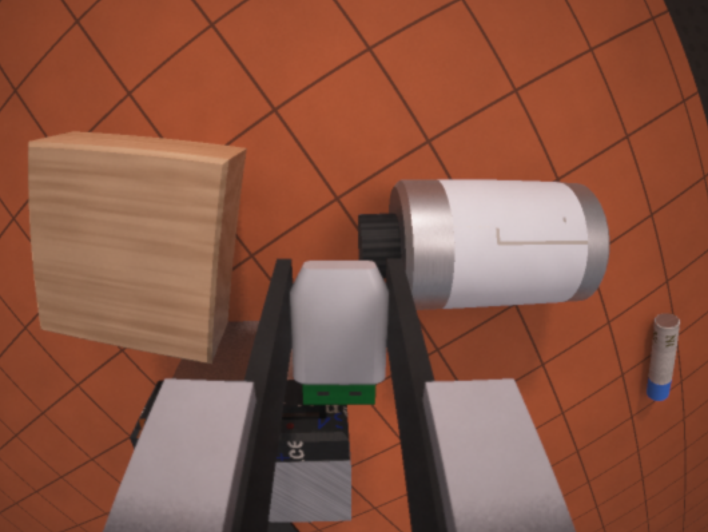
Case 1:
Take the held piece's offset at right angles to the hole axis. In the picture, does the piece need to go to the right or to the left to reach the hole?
It needs to go to the left.
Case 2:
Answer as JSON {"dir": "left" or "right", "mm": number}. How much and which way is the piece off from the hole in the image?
{"dir": "right", "mm": 12.8}
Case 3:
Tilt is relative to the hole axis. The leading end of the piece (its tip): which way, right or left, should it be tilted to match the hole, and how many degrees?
Right, 2°
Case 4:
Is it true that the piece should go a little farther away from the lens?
Yes
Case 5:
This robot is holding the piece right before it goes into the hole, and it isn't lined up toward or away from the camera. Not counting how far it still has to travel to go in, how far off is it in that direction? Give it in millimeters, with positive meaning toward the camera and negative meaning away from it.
+2.1 mm
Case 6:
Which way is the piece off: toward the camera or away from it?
Toward the camera, 2.1 mm.
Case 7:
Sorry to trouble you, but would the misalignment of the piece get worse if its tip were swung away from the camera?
No
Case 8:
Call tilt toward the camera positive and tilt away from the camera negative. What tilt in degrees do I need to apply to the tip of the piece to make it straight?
-6°
